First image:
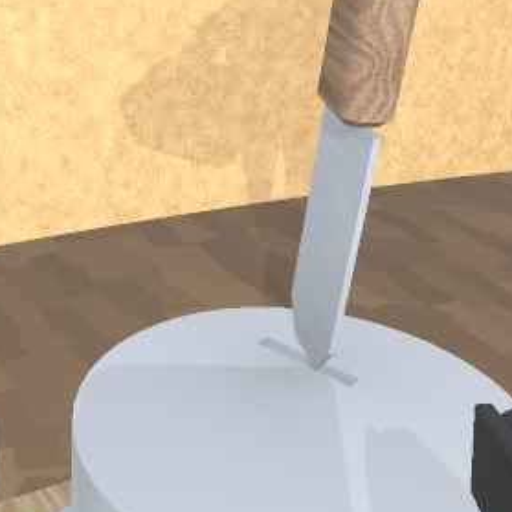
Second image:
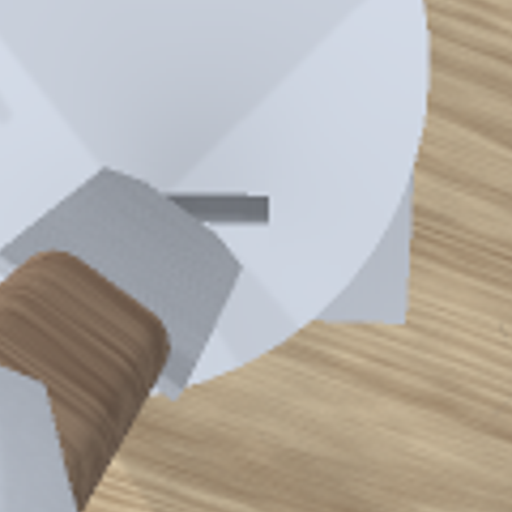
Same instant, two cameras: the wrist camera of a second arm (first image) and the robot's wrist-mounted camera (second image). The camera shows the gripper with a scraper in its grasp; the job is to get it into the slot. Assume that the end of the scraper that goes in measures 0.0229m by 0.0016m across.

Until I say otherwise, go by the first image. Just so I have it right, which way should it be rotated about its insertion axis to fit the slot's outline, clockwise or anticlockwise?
Anticlockwise
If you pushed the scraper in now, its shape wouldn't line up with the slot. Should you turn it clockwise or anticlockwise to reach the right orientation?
Turn it anticlockwise.
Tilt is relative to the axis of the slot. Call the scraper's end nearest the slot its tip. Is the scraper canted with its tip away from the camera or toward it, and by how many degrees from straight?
Tip away from the camera, 6°
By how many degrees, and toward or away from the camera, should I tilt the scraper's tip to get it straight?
6 degrees, toward the camera.
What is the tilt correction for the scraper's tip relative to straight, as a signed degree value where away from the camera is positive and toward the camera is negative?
-6°
